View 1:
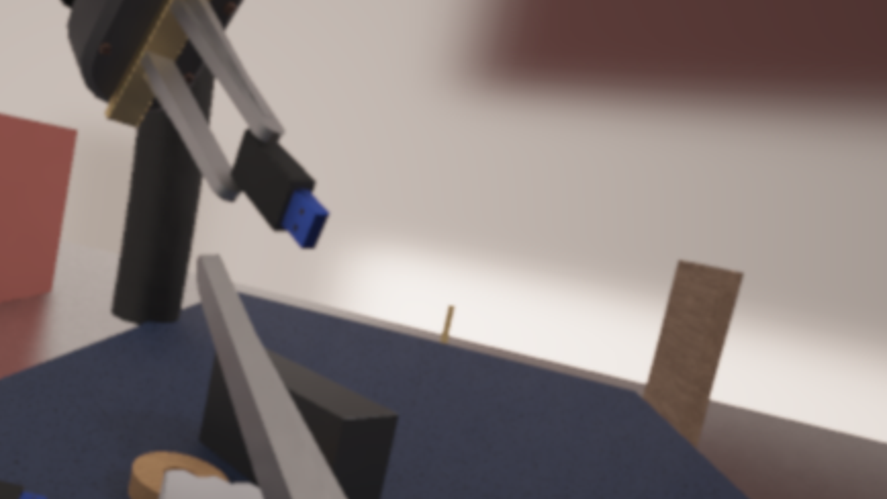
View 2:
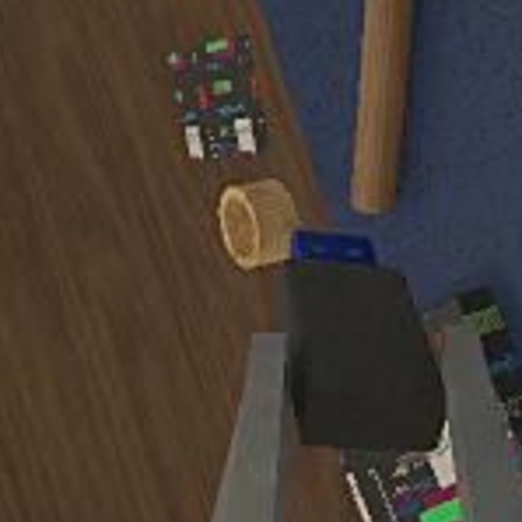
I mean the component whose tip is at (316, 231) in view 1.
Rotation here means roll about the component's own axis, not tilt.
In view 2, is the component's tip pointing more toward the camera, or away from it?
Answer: away

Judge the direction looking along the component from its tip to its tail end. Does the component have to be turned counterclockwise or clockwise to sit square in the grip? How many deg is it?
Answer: clockwise, 14°
